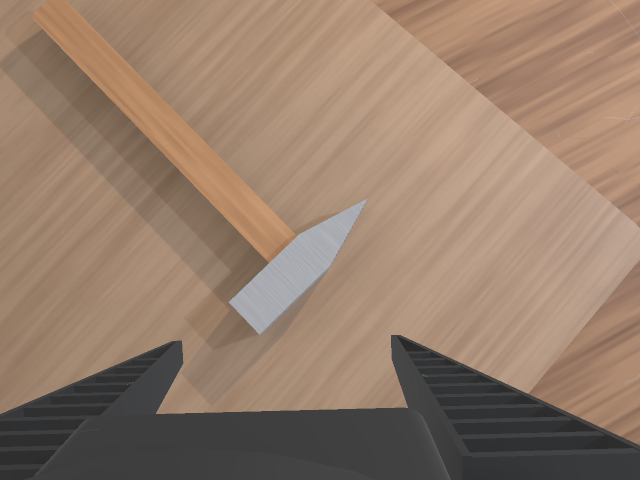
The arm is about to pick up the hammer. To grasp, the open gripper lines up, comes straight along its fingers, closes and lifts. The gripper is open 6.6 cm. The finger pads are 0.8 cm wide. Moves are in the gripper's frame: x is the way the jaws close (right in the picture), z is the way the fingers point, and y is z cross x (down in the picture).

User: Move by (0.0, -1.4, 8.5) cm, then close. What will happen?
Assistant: The fingers miss it, and close on air.

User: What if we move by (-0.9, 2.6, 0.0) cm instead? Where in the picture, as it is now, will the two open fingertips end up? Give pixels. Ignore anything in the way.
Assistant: (160, 430) and (364, 425)

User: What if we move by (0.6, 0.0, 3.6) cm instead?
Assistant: (221, 319) and (394, 315)

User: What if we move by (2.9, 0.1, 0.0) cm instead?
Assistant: (274, 352) and (482, 346)

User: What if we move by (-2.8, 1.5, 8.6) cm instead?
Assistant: (169, 323) and (307, 319)
